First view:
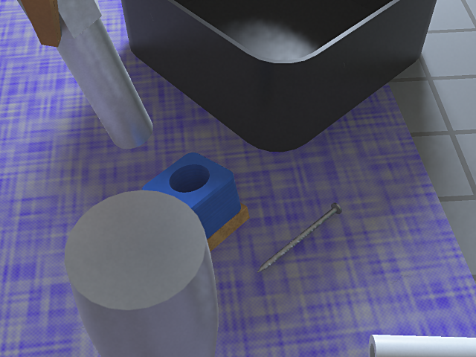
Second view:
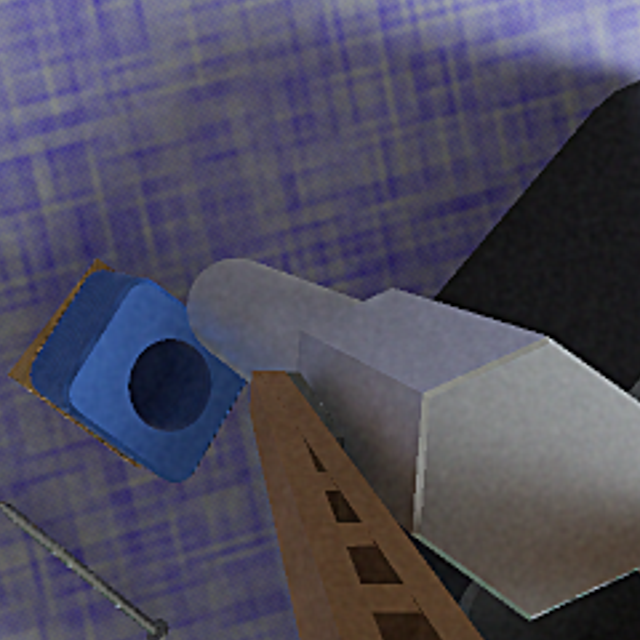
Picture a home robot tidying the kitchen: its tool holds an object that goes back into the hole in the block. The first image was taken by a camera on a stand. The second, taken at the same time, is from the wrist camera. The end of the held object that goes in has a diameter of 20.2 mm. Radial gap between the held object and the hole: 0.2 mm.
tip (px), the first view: x=132, y=131
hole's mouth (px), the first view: x=189, y=178
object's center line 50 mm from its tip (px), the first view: x=90, y=55
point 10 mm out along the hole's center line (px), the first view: x=184, y=162
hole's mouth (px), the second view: x=170, y=385
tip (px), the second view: x=237, y=309
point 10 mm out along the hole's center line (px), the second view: x=191, y=394
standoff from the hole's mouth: 31 mm
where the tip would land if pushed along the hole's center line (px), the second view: x=167, y=292
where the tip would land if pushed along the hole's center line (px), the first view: x=150, y=179
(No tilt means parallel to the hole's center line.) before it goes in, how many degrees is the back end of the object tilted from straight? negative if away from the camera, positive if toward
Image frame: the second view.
+13.6°
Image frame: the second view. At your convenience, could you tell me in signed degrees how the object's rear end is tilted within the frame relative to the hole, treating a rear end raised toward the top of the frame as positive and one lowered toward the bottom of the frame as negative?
-6.1°
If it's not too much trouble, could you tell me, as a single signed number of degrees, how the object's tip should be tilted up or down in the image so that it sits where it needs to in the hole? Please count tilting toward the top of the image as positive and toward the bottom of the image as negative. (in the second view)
-6.1°
